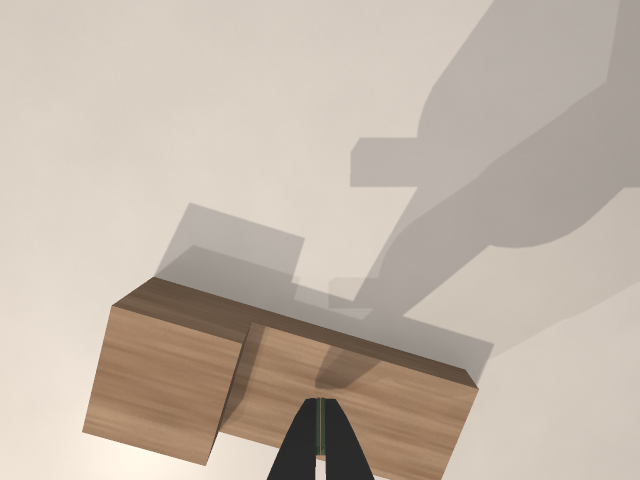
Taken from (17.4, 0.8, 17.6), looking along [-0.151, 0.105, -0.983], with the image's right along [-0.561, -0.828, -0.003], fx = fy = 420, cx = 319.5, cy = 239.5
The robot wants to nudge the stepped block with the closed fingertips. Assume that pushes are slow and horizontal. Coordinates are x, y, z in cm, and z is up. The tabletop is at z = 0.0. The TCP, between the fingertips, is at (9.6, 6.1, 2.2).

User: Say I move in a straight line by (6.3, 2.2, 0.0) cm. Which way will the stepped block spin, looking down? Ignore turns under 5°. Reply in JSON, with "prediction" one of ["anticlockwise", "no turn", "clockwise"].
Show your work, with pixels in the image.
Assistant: The push goes from (320, 402) to (181, 307).
In the image, it goes mostly left.
The center of mass is at (262, 382). Projected to the push's height, it's at (259, 393).
The push's line passes above the center of mass.
Pushing left, above the center of mass, turns it counterclockwise.
Answer: {"prediction": "anticlockwise"}
